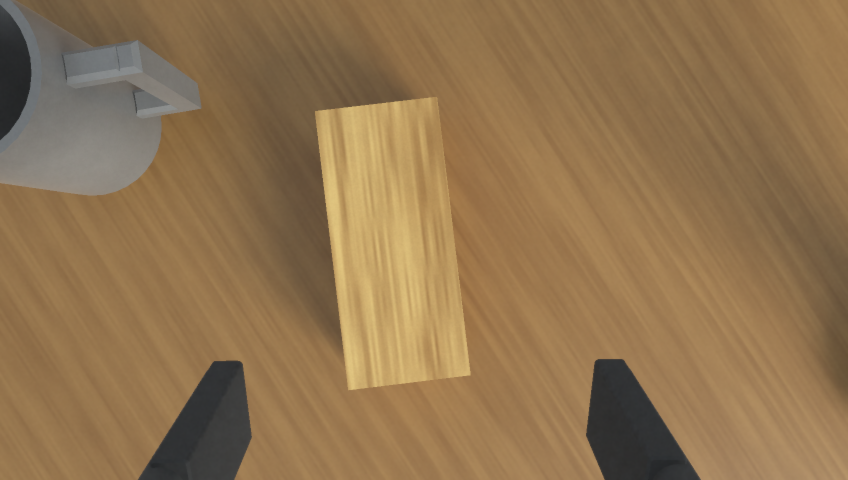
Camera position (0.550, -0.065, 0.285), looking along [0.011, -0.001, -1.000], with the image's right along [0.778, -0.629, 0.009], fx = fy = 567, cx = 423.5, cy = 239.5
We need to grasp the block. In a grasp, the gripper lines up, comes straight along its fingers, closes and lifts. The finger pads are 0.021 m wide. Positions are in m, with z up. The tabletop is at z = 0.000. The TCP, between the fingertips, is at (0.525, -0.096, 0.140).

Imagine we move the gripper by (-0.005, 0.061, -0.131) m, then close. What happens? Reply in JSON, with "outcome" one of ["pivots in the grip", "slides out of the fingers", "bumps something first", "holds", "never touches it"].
{"outcome": "bumps something first"}

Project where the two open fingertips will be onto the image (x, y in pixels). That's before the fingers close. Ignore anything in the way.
(241, 234) and (421, 233)

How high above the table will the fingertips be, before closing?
0.009 m
